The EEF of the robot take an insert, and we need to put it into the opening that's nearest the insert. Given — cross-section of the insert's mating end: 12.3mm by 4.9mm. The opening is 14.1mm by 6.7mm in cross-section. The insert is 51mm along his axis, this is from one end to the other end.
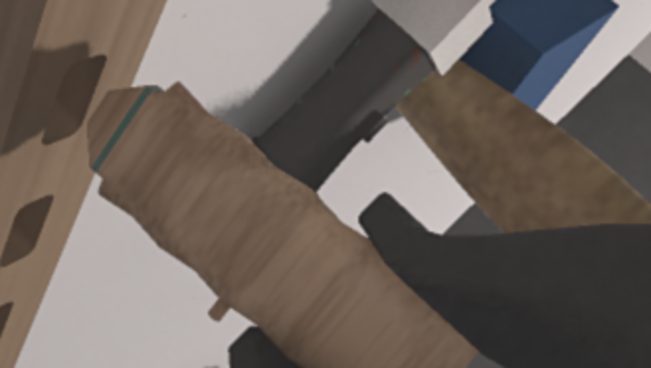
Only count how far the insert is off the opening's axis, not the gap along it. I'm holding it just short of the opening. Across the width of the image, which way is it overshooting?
To the right.

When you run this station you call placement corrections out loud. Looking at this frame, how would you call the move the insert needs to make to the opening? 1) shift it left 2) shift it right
1

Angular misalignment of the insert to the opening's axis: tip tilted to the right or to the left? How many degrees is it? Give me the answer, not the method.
6° left

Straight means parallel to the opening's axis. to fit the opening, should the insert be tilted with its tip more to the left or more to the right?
right

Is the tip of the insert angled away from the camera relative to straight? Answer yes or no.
no

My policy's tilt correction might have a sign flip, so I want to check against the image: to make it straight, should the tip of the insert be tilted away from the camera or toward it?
The tip should be tilted away from the camera.

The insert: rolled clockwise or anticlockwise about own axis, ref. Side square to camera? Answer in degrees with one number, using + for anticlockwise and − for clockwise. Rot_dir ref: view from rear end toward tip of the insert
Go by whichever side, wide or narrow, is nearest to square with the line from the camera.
19

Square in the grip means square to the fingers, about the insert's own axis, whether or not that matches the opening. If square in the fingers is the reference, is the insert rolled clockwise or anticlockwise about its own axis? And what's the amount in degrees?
11° anticlockwise

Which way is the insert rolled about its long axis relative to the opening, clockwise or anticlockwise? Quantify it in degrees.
25° clockwise

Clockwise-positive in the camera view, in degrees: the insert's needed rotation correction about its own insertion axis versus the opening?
-25°

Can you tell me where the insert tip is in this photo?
(100, 107)

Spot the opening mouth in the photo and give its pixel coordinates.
(73, 101)

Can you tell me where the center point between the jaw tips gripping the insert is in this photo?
(336, 298)

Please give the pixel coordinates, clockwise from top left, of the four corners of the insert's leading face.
(108, 90), (115, 89), (93, 123), (85, 124)

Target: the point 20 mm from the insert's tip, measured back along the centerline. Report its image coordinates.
(226, 213)

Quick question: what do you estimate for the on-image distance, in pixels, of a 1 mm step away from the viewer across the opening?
3.9

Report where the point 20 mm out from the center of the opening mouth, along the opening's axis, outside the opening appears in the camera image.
(181, 216)

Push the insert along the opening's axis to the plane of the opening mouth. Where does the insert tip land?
(85, 91)

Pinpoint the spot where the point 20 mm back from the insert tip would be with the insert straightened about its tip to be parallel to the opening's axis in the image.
(210, 223)
